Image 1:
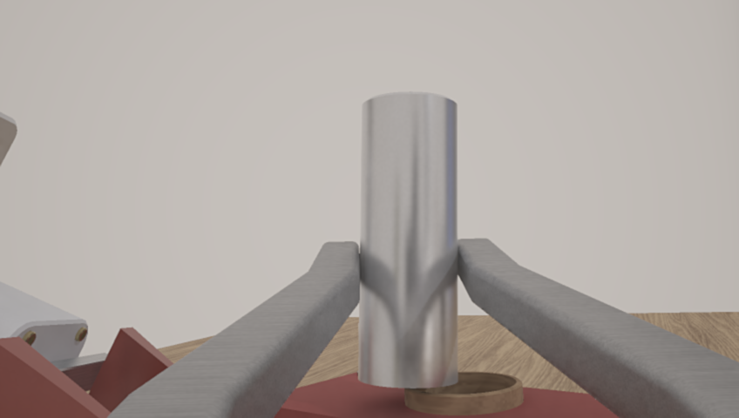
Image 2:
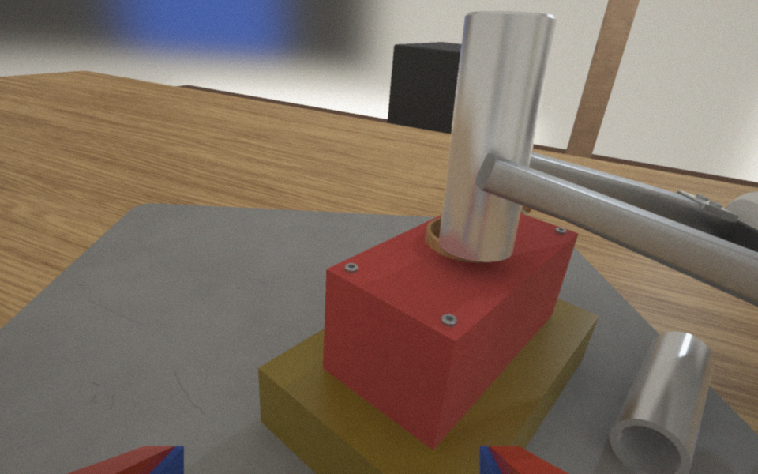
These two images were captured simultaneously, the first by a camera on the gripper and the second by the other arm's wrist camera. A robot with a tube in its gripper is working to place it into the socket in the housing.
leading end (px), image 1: (407, 379)
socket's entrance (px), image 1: (462, 382)
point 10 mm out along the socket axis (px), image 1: (459, 341)
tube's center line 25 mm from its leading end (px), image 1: (408, 276)
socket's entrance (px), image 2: (466, 232)
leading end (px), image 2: (475, 245)
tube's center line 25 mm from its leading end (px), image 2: (486, 172)
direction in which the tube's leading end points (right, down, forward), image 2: [-0.05, 0.92, 0.39]
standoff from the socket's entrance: 2 mm
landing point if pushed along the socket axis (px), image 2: (474, 249)
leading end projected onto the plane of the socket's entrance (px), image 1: (408, 385)
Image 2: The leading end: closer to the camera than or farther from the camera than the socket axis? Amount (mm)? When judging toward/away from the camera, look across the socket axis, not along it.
13 mm closer
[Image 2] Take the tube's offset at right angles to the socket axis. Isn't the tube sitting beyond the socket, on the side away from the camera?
No
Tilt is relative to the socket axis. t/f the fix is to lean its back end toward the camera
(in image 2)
true
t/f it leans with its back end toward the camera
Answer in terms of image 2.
false
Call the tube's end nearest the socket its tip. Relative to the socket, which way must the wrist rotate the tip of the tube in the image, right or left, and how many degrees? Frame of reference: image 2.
Left, 2.7 degrees
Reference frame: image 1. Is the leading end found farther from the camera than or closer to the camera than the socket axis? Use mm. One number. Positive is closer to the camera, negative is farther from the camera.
2
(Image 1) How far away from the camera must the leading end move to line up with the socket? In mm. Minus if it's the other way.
2
